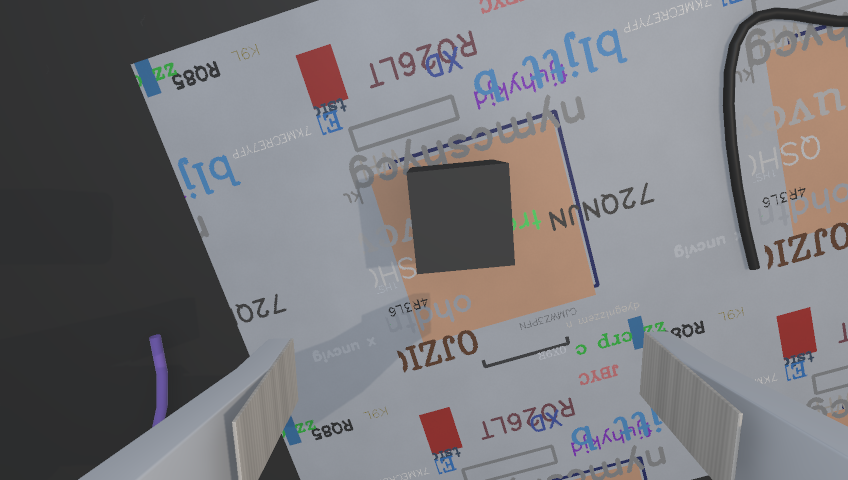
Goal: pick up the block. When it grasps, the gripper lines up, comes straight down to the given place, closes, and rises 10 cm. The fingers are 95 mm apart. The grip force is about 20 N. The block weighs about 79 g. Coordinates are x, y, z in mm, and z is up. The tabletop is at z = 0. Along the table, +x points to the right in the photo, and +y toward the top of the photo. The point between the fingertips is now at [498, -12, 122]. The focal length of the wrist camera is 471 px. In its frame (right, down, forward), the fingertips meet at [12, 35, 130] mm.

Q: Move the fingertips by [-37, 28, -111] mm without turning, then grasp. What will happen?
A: A finger hits the block on the way in.
